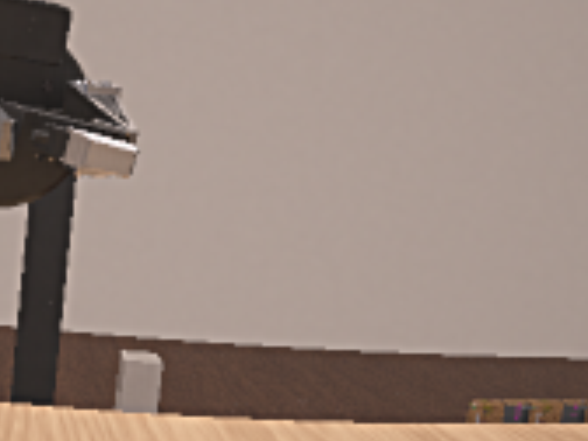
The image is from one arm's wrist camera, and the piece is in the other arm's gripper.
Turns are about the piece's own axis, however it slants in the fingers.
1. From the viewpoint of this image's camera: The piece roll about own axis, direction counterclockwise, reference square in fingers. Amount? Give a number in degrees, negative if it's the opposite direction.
-9
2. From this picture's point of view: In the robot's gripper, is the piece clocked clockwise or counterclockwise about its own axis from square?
clockwise
